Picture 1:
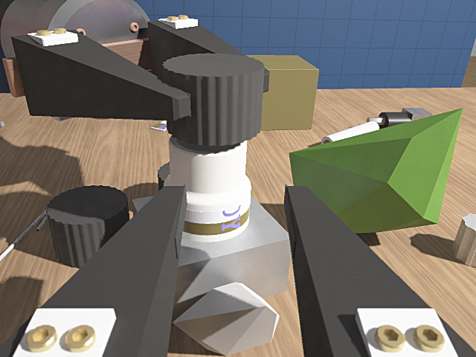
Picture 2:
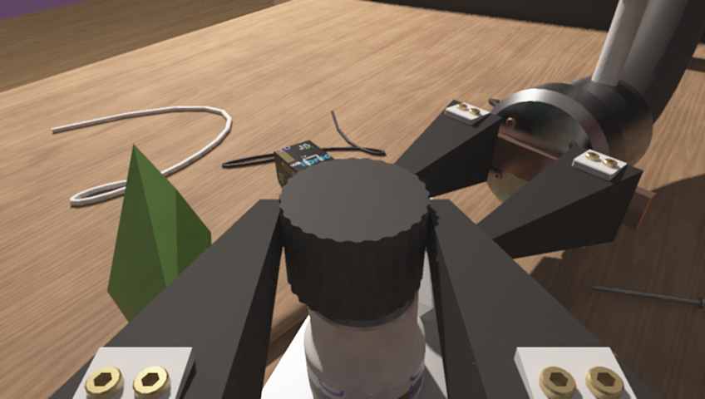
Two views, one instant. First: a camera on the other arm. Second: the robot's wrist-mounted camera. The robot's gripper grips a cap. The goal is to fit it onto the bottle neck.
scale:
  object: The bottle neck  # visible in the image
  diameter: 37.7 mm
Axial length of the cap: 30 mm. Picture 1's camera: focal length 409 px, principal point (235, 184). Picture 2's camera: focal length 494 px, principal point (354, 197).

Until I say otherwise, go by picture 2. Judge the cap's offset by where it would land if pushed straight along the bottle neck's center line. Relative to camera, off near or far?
Far

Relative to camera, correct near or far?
Near

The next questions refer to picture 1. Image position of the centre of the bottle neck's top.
(208, 138)

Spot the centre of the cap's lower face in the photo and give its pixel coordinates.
(214, 127)

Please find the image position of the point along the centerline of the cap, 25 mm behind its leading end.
(213, 74)

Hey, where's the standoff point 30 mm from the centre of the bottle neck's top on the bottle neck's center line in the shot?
(208, 76)

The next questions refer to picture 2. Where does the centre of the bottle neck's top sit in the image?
(362, 285)

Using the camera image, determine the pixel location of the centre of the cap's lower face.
(354, 269)

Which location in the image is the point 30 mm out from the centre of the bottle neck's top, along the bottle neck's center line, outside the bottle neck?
(359, 213)

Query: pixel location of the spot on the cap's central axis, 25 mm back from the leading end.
(354, 207)

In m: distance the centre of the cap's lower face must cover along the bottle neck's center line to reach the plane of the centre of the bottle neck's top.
0.006 m

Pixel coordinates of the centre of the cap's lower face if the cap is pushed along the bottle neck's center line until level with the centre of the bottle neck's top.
(355, 282)

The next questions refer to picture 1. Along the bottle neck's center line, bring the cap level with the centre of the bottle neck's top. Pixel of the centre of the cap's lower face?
(214, 138)
